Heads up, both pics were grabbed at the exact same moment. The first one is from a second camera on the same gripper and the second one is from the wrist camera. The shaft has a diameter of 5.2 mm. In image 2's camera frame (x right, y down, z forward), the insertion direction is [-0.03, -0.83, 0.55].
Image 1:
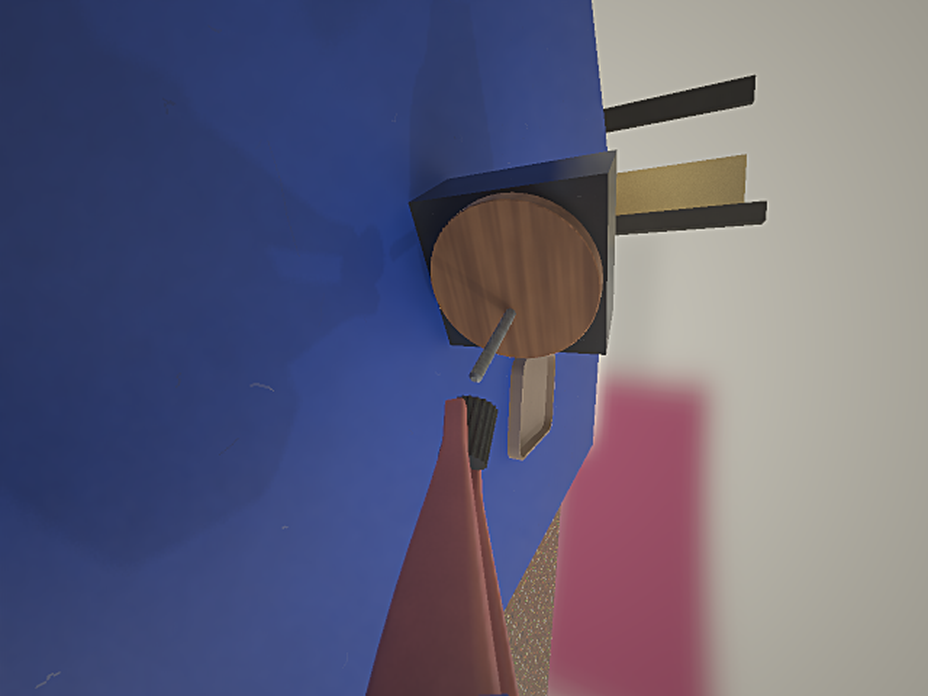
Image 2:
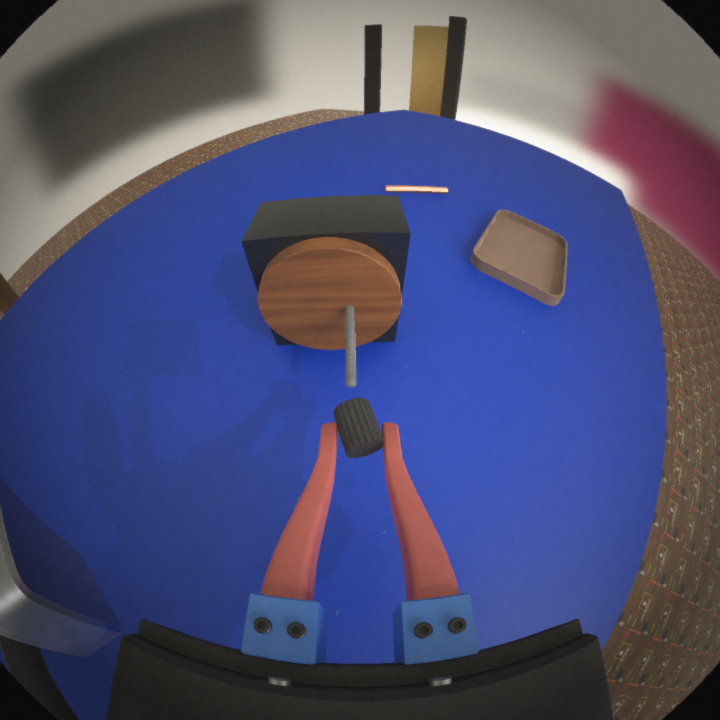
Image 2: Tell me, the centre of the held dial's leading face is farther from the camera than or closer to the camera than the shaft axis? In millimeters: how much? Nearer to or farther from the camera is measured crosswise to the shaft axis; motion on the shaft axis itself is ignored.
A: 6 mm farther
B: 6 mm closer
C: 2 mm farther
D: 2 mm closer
B
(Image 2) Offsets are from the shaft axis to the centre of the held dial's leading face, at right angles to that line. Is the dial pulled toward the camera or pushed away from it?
pulled
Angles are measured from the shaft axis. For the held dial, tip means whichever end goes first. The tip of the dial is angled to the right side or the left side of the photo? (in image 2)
It is angled to the left side.
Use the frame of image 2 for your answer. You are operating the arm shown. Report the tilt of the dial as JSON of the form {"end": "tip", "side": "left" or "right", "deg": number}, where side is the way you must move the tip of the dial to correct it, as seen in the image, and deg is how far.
{"end": "tip", "side": "right", "deg": 15.9}
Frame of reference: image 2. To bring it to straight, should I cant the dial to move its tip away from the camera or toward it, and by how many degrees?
Tip toward the camera, 5.0°
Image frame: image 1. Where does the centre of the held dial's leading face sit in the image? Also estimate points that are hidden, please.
[475, 406]
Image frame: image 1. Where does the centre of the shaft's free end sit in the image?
[474, 379]
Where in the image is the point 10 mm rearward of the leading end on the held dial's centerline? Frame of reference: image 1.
[469, 433]
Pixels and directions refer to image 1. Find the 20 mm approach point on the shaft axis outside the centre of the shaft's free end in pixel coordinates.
[452, 417]
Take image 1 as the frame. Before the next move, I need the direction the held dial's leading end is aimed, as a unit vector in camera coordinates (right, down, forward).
[0.24, -0.79, 0.56]
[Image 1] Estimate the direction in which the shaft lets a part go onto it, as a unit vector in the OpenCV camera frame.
[0.38, -0.59, 0.71]
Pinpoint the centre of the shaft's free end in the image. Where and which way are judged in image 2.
[351, 386]
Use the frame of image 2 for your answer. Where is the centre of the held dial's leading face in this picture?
[351, 408]
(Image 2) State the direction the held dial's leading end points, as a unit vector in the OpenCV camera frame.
[-0.31, -0.75, 0.59]
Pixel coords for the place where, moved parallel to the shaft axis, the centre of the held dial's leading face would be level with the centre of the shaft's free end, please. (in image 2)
[350, 380]
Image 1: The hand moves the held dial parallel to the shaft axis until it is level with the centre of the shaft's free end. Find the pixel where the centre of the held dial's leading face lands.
[488, 381]
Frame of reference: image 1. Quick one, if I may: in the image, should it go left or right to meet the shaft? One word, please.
left
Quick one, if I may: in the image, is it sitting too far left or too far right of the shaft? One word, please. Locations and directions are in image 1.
right
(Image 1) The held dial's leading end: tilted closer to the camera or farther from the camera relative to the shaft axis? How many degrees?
closer, 11.5 degrees
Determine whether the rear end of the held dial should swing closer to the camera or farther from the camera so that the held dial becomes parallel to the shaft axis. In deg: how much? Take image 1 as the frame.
closer, 11.5 degrees
